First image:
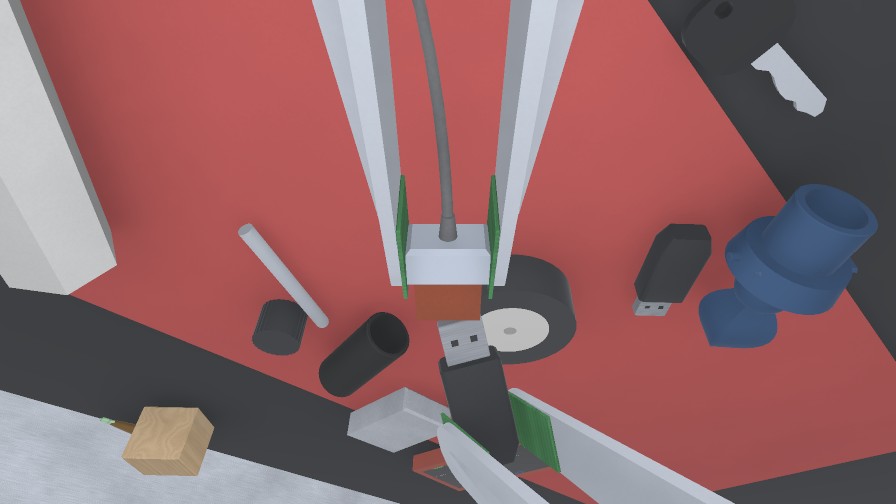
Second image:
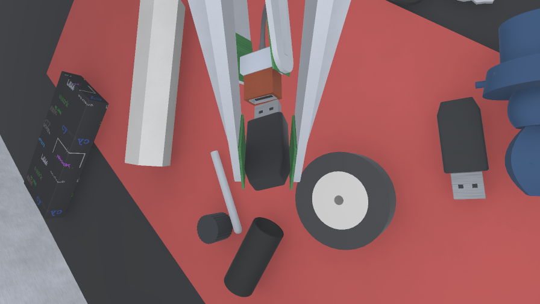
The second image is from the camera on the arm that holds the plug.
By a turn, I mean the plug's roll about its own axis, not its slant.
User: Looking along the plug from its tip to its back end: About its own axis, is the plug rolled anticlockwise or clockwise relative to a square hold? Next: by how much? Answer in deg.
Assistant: Clockwise, 23°
